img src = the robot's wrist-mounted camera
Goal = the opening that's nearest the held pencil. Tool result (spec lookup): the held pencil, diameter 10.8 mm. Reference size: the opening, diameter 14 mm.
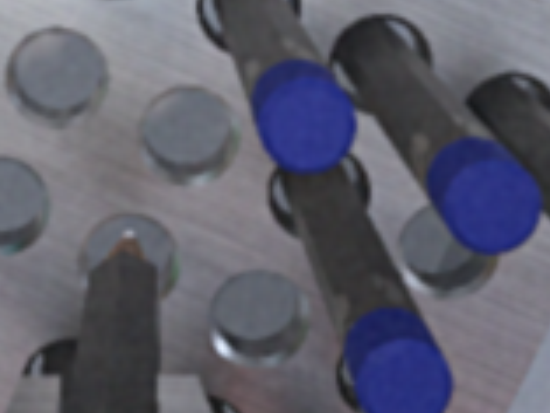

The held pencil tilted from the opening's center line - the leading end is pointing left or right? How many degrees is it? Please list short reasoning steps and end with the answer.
Leading end at (129, 233)
50 mm back along its center line: (118, 370)
If it were straight, that would be at (135, 392)
The difference has a component of 16.7 px left
At about 8.53 px/mm, that's 16.7 / 8.53 = 2.0 mm
Its tail end leans asin(2.0 / 50) = 2° that way, so its leading end points right
Answer: right, 2 deg
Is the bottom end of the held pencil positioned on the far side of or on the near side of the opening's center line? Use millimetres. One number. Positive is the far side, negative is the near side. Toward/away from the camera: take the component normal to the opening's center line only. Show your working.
Leading end at (129, 233), opening at (129, 262)
Gap along the axis ≈ 4.0 mm
Pushed straight in, it lands at (128, 224)
Its miss has a component of 38.6 px to the near side
Scale that way ≈ 6.17 px/mm
Offset = 38.6 / 6.17 = 6.3 mm
Answer: -6.3
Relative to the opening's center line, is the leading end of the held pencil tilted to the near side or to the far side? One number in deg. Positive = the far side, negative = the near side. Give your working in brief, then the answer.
Leading end at (129, 233)
50 mm back along its center line: (118, 370)
If it were straight, that would be at (135, 392)
The difference has a component of 22.5 px to the near side
At about 8.16 px/mm, that's 22.5 / 8.16 = 2.8 mm
Its tail end leans asin(2.8 / 50) = 3° that way, so its leading end points to the far side
Answer: 3
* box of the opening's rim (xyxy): [85, 219, 173, 305]
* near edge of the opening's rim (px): (127, 219)
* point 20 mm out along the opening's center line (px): (131, 318)
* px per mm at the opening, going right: 6.4
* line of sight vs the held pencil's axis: 18 deg
